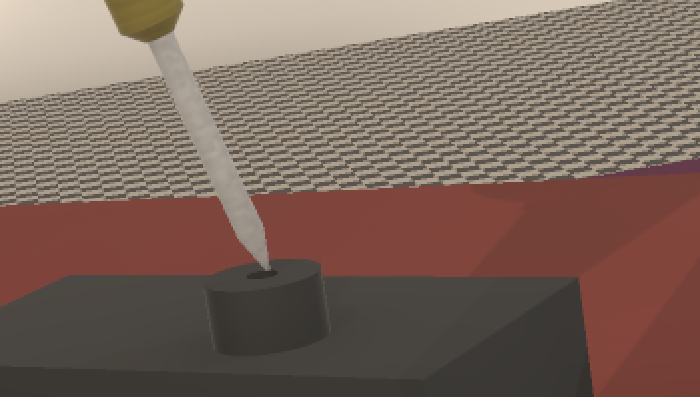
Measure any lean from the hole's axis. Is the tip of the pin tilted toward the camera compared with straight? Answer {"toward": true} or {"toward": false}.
{"toward": false}
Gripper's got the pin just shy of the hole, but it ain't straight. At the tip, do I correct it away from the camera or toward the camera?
Toward
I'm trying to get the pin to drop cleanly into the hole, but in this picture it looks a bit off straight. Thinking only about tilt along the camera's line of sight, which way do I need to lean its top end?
Away from the camera
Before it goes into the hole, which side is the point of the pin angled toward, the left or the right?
It's angled toward the right.
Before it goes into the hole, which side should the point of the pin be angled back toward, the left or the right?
It should be angled back toward the left.
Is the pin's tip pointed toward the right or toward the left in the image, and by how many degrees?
Toward the right, 15°
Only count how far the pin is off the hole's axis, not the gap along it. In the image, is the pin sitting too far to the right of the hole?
Yes
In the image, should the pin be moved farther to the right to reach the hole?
No
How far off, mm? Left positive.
-0.8 mm
